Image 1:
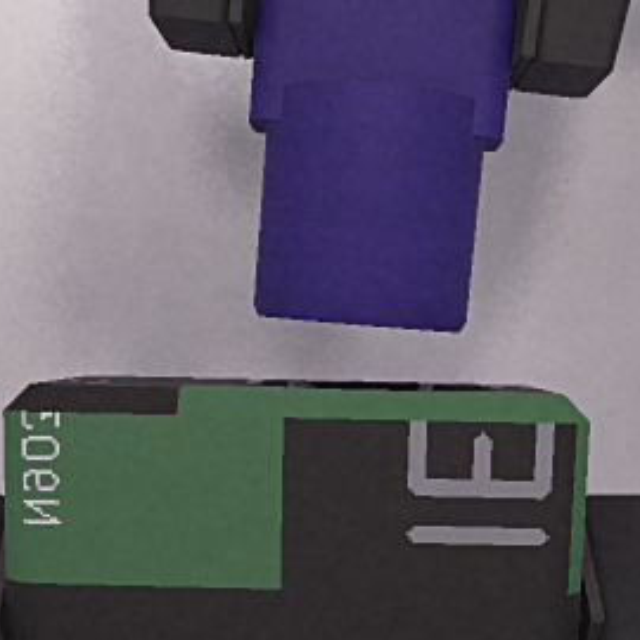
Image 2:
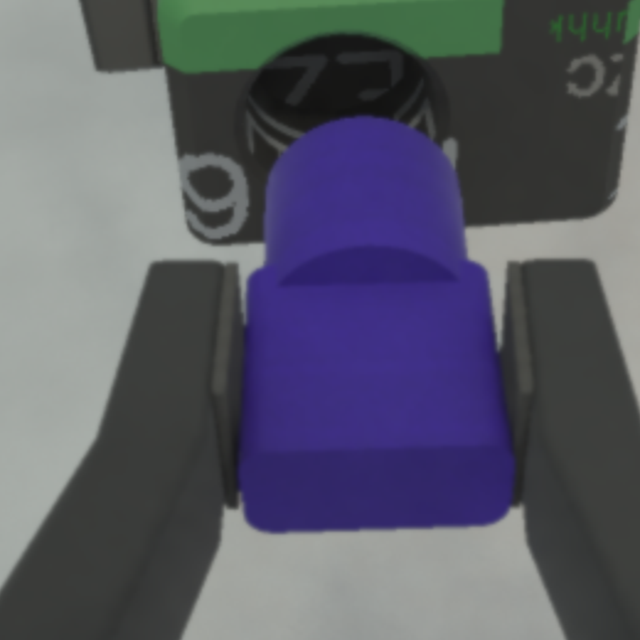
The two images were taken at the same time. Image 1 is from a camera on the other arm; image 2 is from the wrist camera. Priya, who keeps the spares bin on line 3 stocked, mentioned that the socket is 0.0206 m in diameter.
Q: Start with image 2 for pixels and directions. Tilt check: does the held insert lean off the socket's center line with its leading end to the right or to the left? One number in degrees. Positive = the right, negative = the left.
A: 3

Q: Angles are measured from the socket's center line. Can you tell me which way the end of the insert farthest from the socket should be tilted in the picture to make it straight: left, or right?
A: Right

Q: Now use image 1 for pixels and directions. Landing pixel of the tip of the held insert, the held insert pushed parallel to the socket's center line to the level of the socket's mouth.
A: (357, 384)

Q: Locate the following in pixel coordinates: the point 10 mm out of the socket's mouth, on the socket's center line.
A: (377, 273)

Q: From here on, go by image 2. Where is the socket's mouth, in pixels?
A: (342, 124)

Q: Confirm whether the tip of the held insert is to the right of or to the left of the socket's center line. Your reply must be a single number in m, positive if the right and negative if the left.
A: 0.001

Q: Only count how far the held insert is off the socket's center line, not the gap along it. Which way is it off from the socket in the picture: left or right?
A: Right

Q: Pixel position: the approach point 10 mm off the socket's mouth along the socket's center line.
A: (351, 184)

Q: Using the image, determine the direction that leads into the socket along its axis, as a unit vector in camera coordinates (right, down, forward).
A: [-0.11, -0.71, 0.69]

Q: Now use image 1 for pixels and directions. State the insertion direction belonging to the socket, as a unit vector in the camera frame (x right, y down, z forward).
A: [-0.02, 0.98, 0.18]

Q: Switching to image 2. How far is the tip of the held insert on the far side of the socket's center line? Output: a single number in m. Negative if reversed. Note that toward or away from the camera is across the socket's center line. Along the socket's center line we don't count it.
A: 0.005

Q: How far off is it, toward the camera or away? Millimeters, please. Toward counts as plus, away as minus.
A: -5 mm

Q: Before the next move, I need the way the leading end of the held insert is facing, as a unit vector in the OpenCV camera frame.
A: [-0.04, -0.72, 0.70]

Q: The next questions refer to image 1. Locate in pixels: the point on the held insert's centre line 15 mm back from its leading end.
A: (373, 158)

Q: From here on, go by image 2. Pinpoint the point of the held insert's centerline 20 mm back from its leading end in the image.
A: (369, 326)

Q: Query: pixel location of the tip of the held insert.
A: (362, 192)

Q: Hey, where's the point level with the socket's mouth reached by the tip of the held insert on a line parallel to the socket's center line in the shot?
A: (357, 160)

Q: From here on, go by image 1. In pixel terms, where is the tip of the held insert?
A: (358, 324)

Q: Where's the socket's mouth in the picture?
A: (373, 385)

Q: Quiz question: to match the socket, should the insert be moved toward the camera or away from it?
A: Toward it

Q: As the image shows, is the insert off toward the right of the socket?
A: No

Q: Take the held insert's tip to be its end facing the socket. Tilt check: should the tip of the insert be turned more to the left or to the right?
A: right

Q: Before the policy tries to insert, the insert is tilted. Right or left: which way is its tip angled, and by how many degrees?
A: Left, 4 degrees
